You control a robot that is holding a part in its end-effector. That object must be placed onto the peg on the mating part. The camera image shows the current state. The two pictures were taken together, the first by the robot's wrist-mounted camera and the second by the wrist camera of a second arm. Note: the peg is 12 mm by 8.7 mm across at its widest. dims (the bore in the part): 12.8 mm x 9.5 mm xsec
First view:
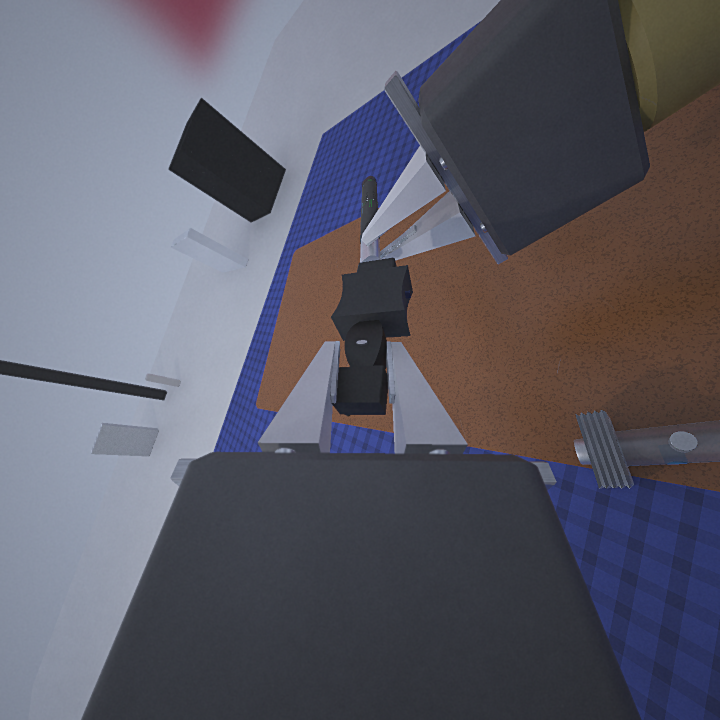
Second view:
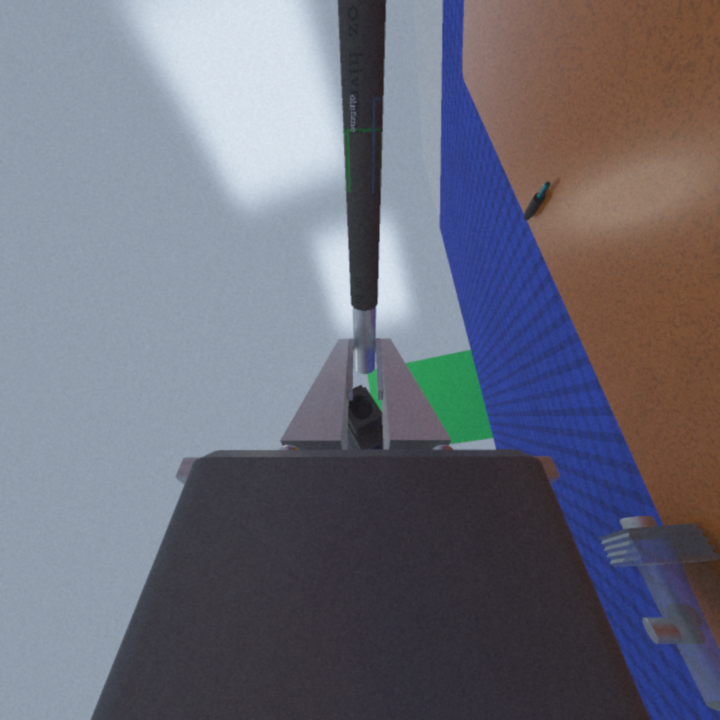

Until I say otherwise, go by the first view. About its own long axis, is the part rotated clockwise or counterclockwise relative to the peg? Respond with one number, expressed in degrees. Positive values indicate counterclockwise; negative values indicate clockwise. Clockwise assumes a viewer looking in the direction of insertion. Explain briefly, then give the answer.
Across its leading end, its midline runs from (362, 274) to (397, 269)
Matched to the peg, that would run from (366, 280) to (393, 262)
So it's rolled about 28° clockwise
So: -28

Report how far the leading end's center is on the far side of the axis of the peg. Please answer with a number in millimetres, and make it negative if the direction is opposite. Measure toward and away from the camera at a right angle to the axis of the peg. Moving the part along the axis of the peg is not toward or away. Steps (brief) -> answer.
The first view: leading end at (379, 272), peg at (370, 264)
The second view: leading end at (360, 406), peg at (364, 364)
Let g be the gap along the axis, d the offset away from the first view's camera, and s the offset to the right in the first view
s ≈ 4.6 mm
In the first view it looks 3.4 mm out along the axis: 0.49 g + 0.87 d - 0.02 s = 3.4
In the second view it looks 19.1 mm out along the axis: 0.74 g - 0.43 d + 0.52 s = 19.1
Solving: g = 18.8 mm, d = -6.6 mm
So: -6.6

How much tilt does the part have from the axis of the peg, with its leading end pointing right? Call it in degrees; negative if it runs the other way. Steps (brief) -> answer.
Leading end at (379, 272)
50 mm back along its center line: (366, 357)
If it were straight, that would be at (383, 344)
The difference has a component of 17.1 px left
At about 2.65 px/mm, that's 17.1 / 2.65 = 6.5 mm
Its rear end leans asin(6.5 / 50) = 7° that way, so its leading end points right
So: 7

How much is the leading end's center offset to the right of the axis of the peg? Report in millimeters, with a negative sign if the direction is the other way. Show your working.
Leading end at (379, 272), peg at (370, 264)
Gap along the axis ≈ 18.8 mm
Pushed straight on, it lands at (378, 253)
Its miss has a component of 8.7 px right
Scale that way ≈ 1.88 px/mm
Offset = 8.7 / 1.88 = 4.6 mm
So: 4.6

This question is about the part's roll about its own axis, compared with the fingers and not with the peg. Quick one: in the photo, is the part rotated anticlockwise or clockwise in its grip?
It's rotated anticlockwise in its grip.

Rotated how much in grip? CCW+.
+16°

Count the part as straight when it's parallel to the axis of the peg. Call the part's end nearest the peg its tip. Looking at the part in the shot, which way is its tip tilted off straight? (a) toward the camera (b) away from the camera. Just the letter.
a

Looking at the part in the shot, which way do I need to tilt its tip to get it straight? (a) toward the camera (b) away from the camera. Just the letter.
b
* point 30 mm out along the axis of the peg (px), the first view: (370, 297)
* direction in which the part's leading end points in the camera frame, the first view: [0.14, -0.83, 0.55]
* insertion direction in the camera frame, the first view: [0.02, -0.73, 0.68]
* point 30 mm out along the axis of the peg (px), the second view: (365, 409)
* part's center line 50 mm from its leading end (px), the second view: (365, 447)
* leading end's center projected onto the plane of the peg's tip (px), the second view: (359, 377)
